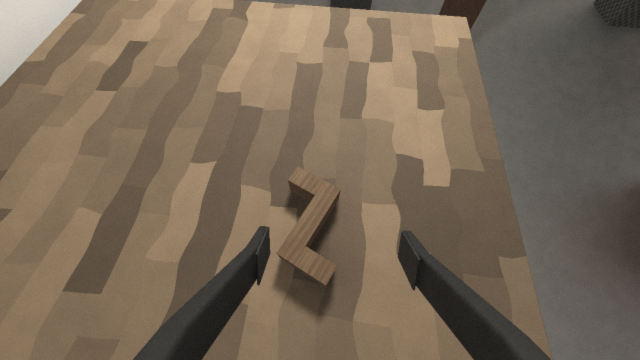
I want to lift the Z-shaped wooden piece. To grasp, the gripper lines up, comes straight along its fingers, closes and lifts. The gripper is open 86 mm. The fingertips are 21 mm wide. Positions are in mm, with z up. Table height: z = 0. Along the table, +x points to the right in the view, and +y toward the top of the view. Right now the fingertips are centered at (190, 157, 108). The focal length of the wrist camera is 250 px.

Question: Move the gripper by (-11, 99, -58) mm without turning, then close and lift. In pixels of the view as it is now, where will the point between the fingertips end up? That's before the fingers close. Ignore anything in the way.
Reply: (318, 159)

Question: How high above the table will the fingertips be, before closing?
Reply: 50 mm

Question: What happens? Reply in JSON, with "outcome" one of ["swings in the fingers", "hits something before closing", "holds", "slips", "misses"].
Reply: {"outcome": "misses"}

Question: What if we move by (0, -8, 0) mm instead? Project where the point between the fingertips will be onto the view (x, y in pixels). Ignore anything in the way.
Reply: (334, 254)

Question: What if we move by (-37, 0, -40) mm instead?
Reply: (285, 253)
